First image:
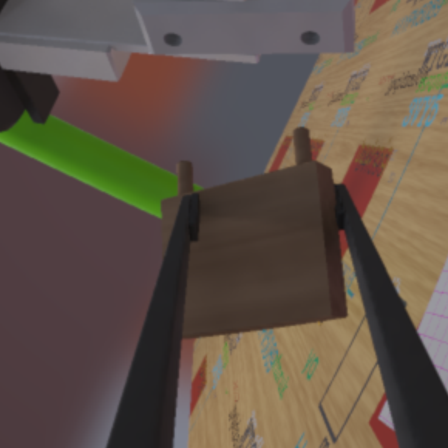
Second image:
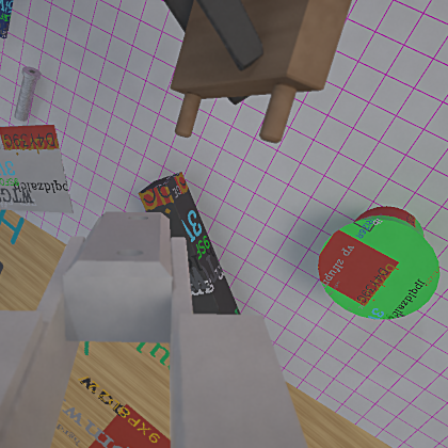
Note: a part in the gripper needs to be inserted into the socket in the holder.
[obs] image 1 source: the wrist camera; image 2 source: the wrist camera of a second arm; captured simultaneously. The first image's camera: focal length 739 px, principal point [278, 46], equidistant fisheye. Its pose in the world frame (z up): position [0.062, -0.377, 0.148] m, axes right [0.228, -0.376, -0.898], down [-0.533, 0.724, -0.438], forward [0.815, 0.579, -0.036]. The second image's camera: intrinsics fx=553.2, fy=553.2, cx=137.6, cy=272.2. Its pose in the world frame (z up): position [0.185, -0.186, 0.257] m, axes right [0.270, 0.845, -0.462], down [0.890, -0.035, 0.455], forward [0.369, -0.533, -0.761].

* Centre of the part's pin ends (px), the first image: [240, 146]
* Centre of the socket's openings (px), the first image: [240, 39]
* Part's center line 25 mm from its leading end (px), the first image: [246, 235]
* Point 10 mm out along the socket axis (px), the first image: [235, 66]
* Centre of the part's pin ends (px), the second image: [219, 138]
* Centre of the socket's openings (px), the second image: [134, 233]
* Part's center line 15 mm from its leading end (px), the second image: [239, 71]
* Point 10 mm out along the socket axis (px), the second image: [134, 191]
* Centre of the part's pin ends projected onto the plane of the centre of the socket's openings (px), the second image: [215, 234]
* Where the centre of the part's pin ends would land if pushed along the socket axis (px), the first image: [249, 83]
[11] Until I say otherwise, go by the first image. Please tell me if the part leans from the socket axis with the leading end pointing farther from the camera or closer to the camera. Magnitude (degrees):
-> 12.8° closer
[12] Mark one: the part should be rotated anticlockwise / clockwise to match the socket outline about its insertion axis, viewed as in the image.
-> clockwise
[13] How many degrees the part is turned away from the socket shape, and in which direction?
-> 24.4° counterclockwise
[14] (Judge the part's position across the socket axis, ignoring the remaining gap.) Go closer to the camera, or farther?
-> Closer.
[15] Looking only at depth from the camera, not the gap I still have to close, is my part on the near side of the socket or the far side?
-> It's on the far side.
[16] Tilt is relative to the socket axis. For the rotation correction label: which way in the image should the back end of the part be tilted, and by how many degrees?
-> Left, 11.3°
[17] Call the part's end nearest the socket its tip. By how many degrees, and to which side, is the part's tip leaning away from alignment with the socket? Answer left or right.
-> 11.3 degrees, left
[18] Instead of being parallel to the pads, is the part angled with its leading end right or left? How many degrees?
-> 0.0°
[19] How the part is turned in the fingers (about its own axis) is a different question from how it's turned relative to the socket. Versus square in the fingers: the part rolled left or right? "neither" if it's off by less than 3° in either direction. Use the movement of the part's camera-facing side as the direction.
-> Left
